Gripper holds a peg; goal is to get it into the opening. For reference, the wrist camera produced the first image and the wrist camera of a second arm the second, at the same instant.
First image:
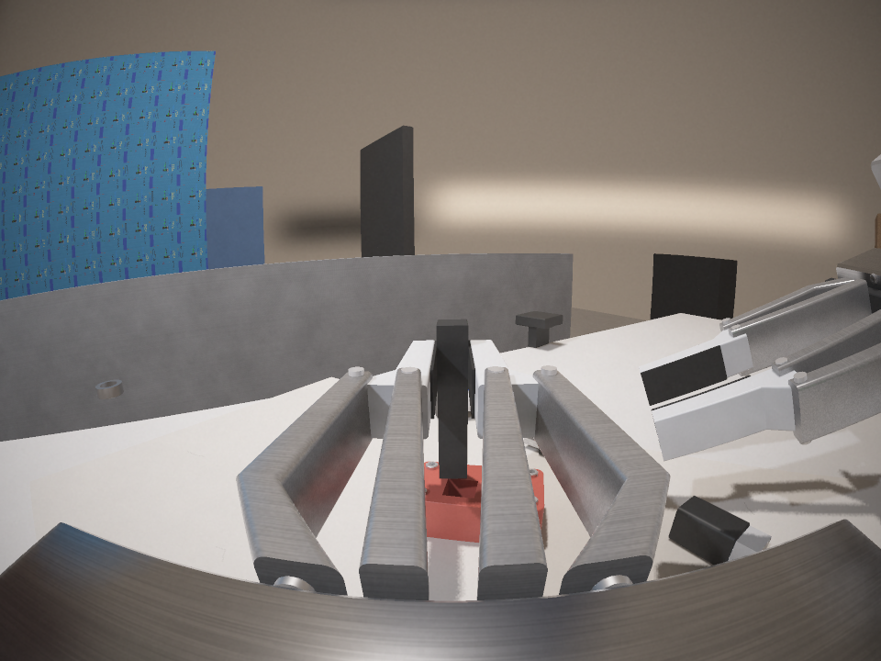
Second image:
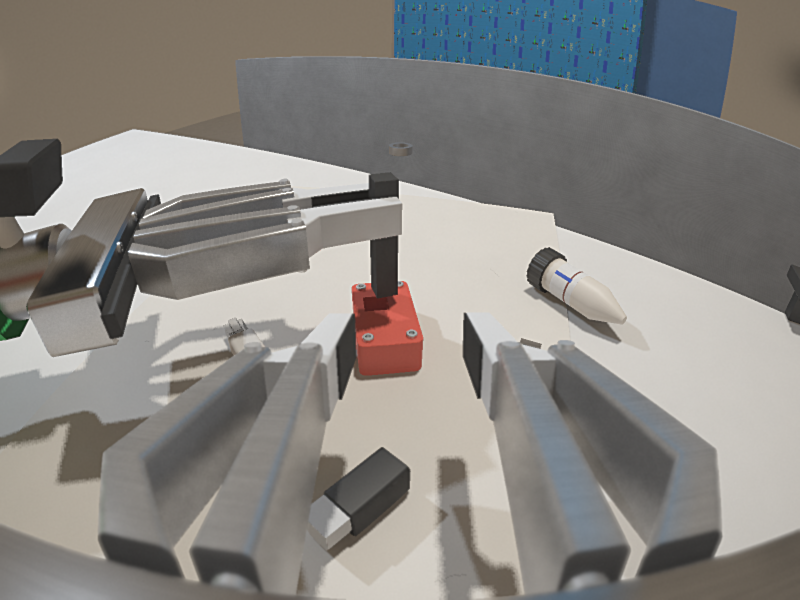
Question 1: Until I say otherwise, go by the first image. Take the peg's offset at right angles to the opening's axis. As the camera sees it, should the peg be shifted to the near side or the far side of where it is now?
the near side
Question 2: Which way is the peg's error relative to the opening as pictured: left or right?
Left
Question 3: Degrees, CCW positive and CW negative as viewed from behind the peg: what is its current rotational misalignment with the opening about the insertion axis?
11°
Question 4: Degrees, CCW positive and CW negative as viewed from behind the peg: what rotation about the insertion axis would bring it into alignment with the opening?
-11°
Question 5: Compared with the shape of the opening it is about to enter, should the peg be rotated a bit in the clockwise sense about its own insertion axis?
Yes
